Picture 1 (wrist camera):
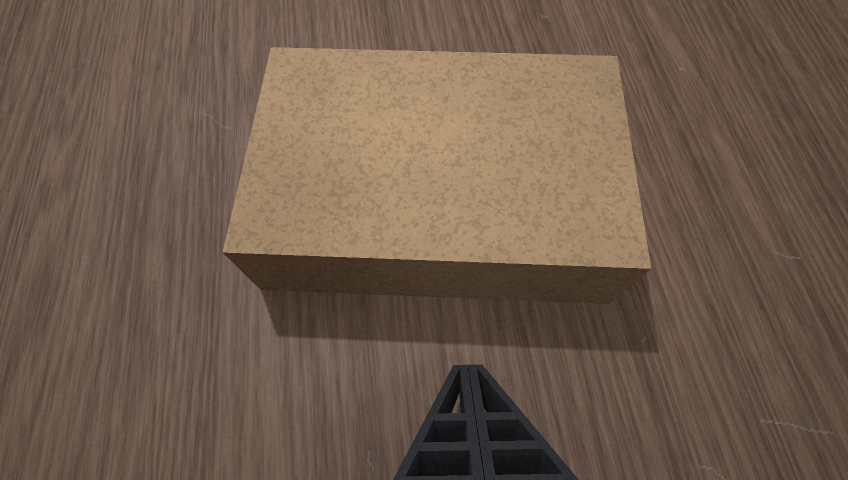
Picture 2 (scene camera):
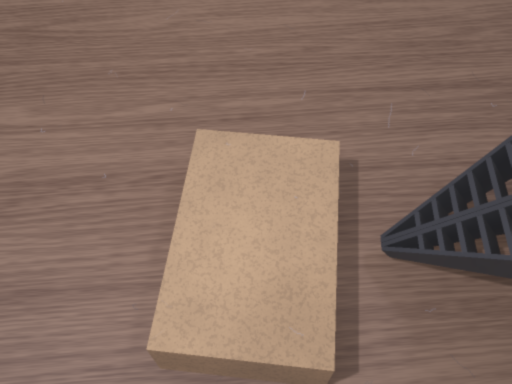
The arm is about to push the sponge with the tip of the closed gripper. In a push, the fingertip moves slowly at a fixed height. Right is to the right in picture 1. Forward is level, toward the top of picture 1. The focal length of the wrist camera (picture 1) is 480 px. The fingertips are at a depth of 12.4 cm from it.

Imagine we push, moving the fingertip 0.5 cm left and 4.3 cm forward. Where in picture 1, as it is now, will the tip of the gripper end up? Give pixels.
[446, 228]

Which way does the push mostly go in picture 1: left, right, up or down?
up

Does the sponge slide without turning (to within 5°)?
Yes

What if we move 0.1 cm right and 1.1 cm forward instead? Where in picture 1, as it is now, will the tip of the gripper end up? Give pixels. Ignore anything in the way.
[470, 333]

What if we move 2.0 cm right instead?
[544, 377]
